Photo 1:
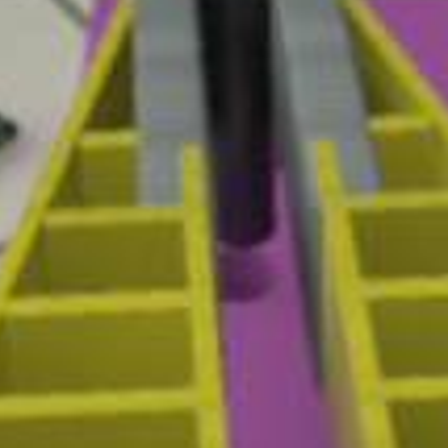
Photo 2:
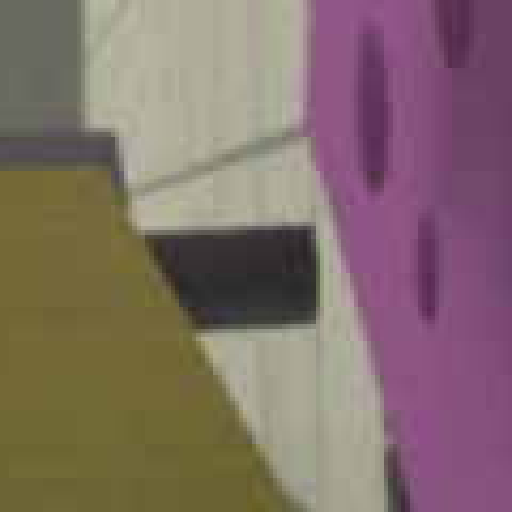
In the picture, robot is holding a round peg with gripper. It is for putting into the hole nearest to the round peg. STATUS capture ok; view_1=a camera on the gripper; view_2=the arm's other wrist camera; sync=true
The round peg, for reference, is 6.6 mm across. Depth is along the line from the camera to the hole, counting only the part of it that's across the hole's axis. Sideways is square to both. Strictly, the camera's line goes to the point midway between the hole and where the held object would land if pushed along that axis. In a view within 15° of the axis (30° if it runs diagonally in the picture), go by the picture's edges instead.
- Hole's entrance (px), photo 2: (427, 266)
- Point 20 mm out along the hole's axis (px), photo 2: (106, 285)
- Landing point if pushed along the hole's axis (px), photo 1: (244, 281)
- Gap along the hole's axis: 7 mm
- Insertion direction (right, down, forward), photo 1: [0.09, 0.86, 0.50]
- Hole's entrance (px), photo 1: (238, 275)
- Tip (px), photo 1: (242, 224)
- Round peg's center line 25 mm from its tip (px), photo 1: (233, 12)
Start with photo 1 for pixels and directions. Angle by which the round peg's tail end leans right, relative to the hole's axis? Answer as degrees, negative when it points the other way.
0.0
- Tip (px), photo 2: (312, 274)
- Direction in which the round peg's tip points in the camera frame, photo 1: [0.09, 0.86, 0.50]
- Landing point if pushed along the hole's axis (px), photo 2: (430, 265)
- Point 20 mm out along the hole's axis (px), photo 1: (231, 116)
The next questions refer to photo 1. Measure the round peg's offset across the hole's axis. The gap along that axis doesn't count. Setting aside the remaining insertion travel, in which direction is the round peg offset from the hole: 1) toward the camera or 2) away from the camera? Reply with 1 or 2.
1
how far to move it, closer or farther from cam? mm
farther, 1 mm
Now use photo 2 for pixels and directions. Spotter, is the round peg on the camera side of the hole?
Yes
